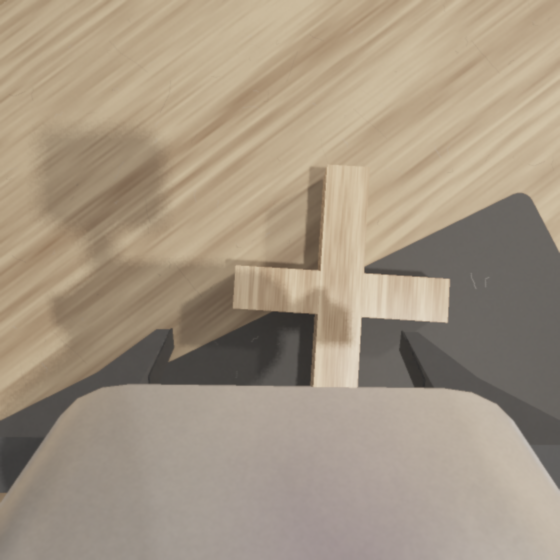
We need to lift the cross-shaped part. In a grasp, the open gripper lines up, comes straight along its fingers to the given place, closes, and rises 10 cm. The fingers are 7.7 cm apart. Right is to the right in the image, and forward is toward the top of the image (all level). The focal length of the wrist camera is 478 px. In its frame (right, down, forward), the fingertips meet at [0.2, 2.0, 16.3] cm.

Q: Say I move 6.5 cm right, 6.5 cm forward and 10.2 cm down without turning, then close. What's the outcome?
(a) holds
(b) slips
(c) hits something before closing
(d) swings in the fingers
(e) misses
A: c
